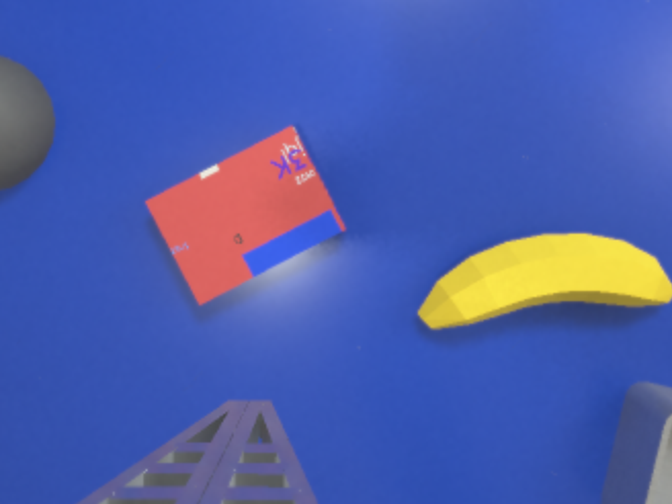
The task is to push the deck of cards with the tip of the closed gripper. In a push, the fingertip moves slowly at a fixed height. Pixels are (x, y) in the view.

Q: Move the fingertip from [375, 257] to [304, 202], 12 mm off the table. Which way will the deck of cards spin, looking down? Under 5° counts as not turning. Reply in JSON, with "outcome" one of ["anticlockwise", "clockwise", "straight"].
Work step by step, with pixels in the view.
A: In the view, it goes mostly left.
The center of mass is at [248, 214].
The push's line passes above the center of mass.
Pushing left, above the center of mass, turns it counterclockwise.
Answer: {"outcome": "anticlockwise"}
